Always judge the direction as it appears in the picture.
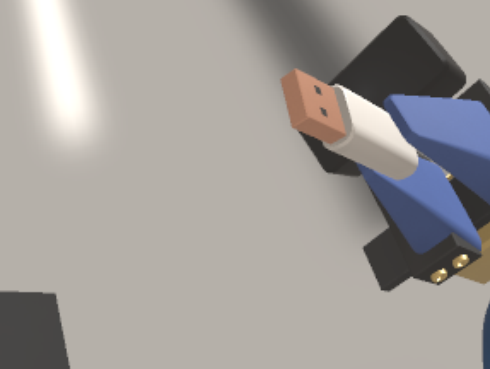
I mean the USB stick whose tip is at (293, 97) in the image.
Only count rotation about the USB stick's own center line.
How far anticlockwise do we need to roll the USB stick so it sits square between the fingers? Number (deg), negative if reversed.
14
